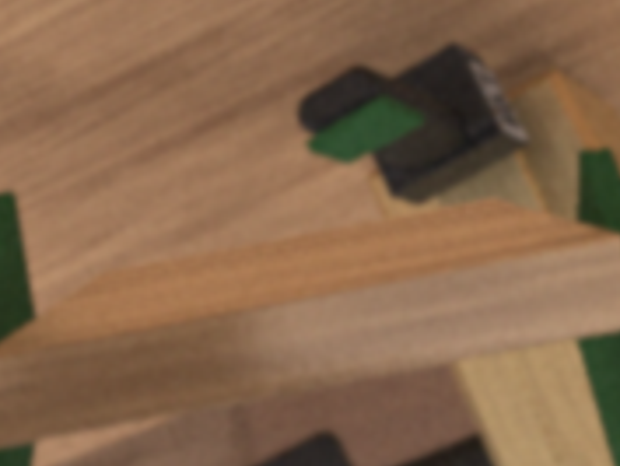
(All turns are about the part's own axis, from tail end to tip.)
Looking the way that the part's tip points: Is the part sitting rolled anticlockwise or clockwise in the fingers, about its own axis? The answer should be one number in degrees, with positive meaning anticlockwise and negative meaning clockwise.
6

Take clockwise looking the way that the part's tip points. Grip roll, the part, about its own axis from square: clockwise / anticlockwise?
Anticlockwise
